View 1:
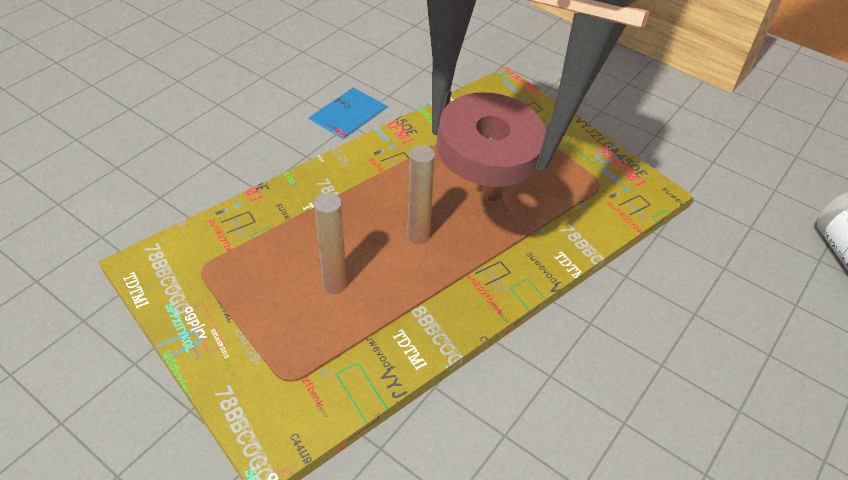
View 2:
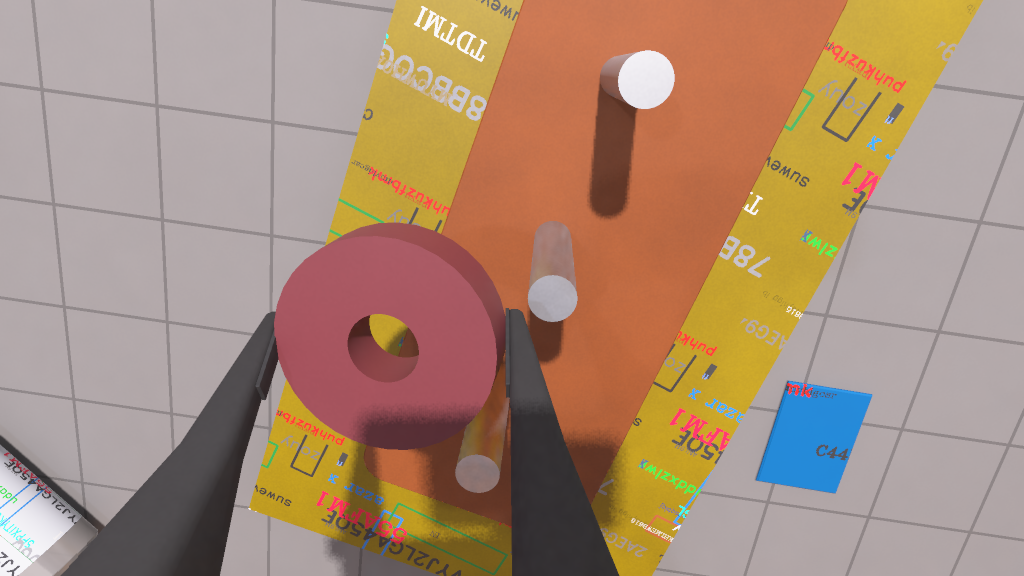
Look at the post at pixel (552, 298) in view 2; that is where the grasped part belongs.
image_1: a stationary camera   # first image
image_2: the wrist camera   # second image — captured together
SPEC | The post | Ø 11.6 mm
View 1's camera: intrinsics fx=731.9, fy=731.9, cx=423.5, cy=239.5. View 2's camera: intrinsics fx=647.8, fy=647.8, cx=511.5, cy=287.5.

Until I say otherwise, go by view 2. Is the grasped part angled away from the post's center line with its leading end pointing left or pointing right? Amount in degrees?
right, 5°

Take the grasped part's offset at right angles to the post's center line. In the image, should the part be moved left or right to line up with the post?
Right

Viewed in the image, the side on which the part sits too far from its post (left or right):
Left

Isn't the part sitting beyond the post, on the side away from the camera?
Yes

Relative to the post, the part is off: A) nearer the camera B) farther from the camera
B
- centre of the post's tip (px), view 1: (422, 153)
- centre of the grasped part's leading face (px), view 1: (488, 148)
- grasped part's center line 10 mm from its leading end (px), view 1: (492, 131)
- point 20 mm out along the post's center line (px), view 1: (423, 119)
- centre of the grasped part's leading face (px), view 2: (402, 326)
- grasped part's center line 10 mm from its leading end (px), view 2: (386, 344)
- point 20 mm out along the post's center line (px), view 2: (552, 331)
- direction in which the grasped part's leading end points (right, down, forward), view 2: [0.15, -0.31, 0.94]
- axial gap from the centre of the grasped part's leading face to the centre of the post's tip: 18 mm
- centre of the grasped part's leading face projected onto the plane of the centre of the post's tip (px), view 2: (418, 298)
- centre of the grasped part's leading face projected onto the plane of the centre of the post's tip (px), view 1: (484, 178)

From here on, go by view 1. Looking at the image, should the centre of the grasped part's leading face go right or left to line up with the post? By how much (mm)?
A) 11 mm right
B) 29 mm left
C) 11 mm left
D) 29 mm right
B
